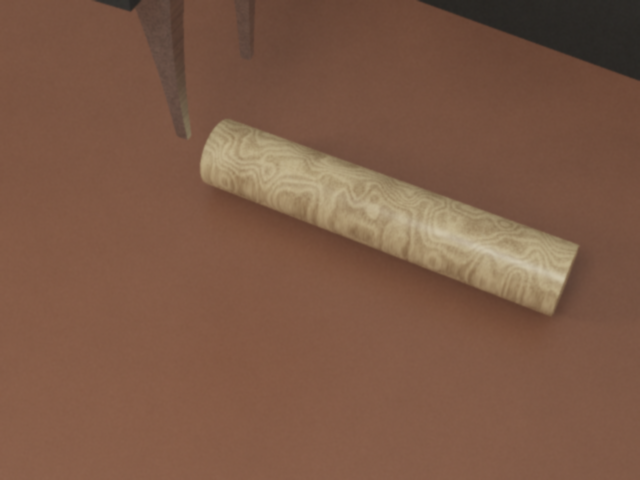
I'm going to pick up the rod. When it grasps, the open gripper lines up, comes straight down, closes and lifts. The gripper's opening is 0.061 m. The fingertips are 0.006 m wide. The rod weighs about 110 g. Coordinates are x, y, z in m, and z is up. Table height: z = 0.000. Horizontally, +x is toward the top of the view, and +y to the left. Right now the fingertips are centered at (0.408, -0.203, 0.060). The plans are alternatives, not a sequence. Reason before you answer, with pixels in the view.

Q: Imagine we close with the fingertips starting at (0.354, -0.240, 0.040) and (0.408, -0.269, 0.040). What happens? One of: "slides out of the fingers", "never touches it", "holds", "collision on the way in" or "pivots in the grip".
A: Open fingertips: (291, 204) and (350, 125)
Their height above the table: 0.040 m
Way in: clear.
Between the pads: nothing. They close 0.004 m short of it.
Answer: never touches it

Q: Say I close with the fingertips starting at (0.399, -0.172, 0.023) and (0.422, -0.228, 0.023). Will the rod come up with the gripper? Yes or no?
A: Open fingertips: (160, 161) and (272, 130)
Their height above the table: 0.023 m
Way in: clear.
The fingers overlap it by 0.012 m from their tips.
They only catch its edge, so the first finger pushes it aside.
Answer: No
